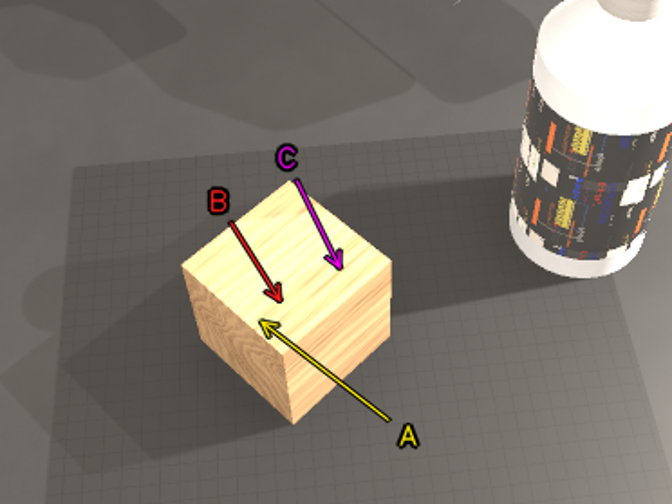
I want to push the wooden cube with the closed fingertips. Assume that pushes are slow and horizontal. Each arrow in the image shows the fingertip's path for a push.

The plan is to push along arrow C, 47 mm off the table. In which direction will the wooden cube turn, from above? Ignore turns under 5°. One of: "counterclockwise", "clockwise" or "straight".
clockwise
